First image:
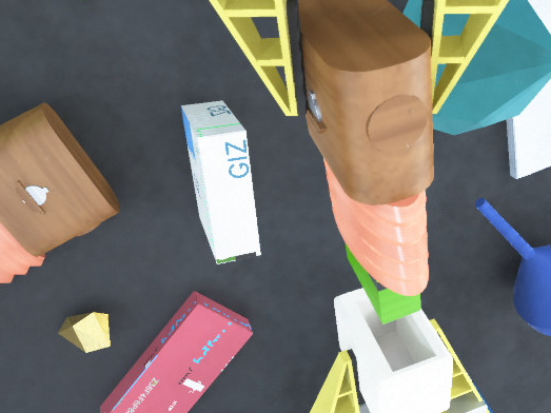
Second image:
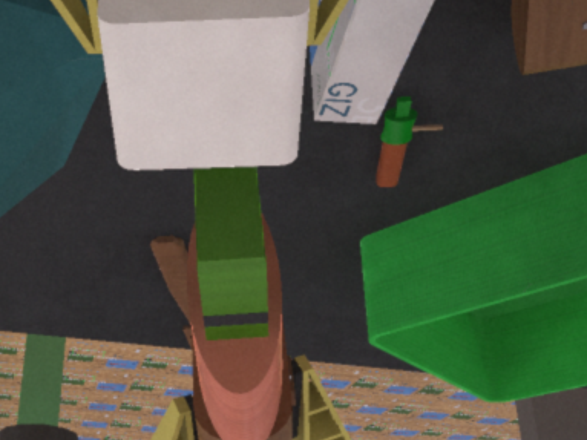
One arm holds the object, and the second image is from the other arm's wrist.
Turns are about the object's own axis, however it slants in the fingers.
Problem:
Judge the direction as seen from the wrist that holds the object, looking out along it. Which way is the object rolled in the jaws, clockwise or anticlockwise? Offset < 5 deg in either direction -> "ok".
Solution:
anticlockwise
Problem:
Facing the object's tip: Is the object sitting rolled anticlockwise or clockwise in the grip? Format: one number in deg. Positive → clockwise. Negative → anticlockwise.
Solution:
21
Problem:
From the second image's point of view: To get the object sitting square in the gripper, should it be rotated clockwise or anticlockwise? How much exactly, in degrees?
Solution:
anticlockwise, 21 deg
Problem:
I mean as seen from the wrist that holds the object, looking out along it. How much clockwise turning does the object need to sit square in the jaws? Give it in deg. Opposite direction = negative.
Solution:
21
